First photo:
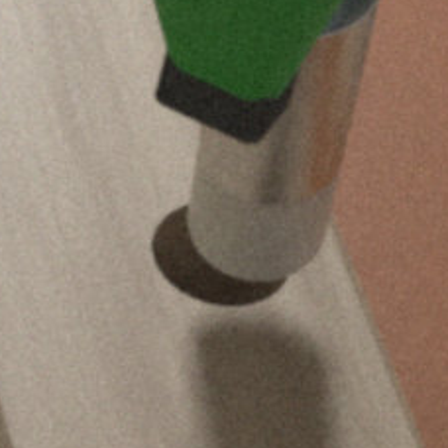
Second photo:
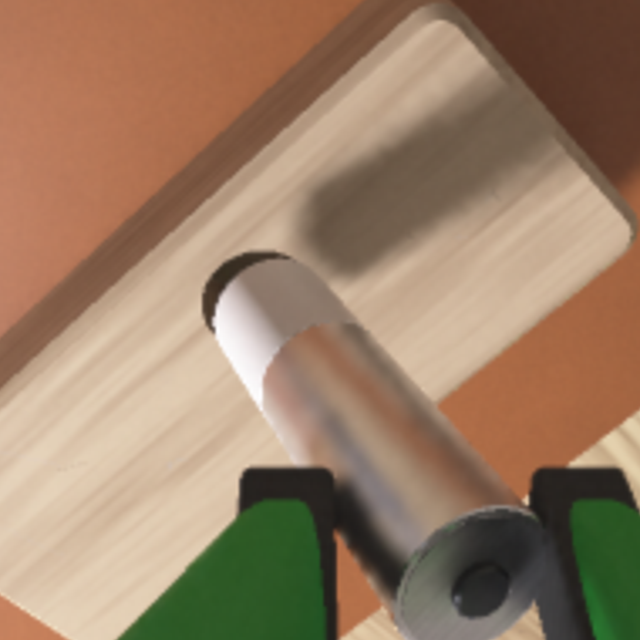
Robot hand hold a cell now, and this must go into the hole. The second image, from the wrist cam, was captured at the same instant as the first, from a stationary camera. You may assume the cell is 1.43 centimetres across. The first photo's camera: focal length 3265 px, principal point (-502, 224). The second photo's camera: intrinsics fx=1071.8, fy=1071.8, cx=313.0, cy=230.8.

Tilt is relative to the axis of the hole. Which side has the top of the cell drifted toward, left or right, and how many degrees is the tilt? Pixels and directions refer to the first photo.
Left, 2°

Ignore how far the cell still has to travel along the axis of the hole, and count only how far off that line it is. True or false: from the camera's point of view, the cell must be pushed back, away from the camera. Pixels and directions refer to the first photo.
True

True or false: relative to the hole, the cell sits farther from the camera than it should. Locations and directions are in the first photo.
False

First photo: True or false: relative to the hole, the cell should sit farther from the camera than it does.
True

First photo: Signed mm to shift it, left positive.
2.7 mm

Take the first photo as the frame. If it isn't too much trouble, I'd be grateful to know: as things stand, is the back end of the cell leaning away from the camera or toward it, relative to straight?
Toward

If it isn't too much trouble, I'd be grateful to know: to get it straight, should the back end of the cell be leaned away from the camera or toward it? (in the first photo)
Away

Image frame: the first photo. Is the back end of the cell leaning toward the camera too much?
Yes
